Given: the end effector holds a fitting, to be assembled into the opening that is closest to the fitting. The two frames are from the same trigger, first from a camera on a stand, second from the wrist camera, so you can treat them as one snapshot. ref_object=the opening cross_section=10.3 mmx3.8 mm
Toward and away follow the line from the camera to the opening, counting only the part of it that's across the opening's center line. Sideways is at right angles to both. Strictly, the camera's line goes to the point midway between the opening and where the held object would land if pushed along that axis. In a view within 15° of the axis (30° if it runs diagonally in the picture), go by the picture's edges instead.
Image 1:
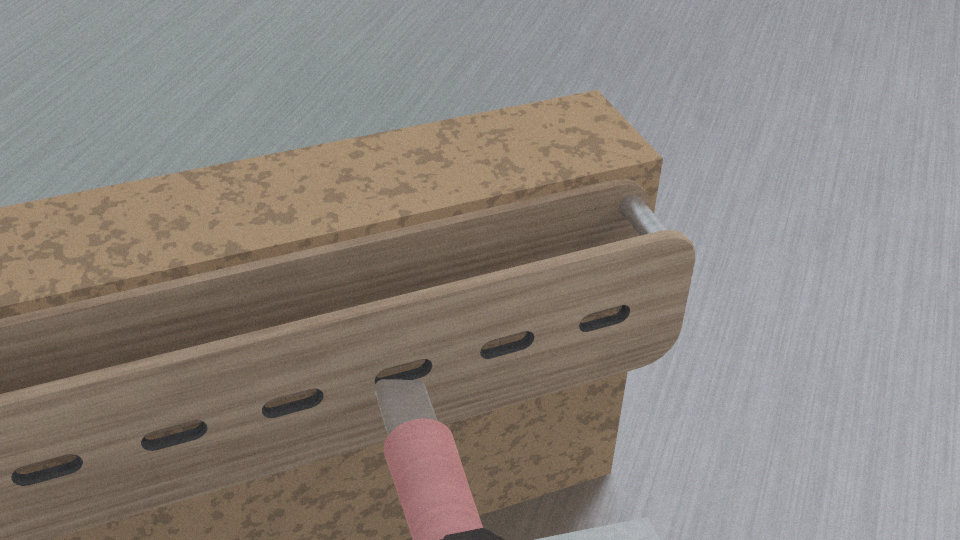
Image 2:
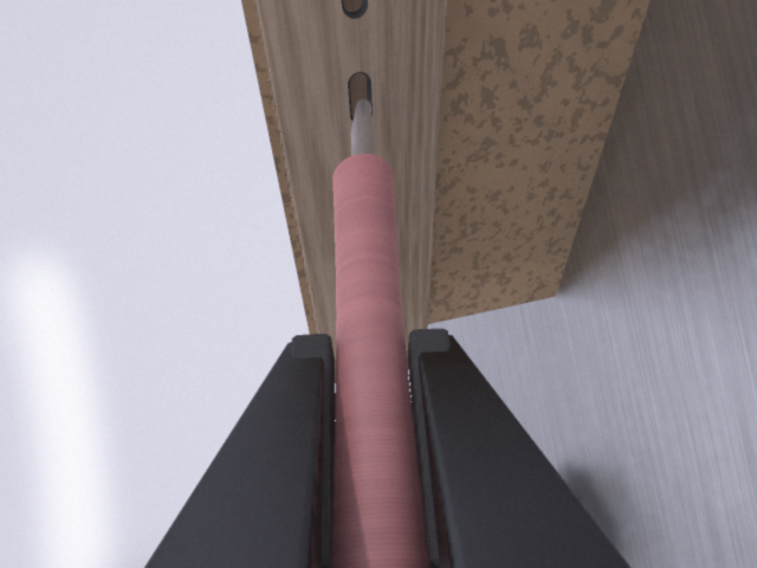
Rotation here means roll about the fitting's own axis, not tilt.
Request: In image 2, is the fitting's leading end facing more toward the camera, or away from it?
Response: away

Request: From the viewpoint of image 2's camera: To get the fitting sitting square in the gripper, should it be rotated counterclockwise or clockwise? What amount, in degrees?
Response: 12 degrees counterclockwise

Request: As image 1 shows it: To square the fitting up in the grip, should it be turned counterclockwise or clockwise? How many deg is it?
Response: 12 degrees counterclockwise
